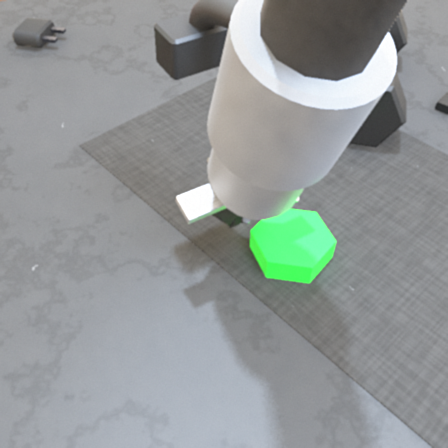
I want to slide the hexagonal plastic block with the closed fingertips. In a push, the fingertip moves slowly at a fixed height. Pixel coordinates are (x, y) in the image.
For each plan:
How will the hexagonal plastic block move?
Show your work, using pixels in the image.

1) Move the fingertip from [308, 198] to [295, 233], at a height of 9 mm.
Center of mass: [291, 243]
The line of the push goes through the center of mass.
That leaves almost no lever to turn it.
Answer: It slides along with almost no turn.
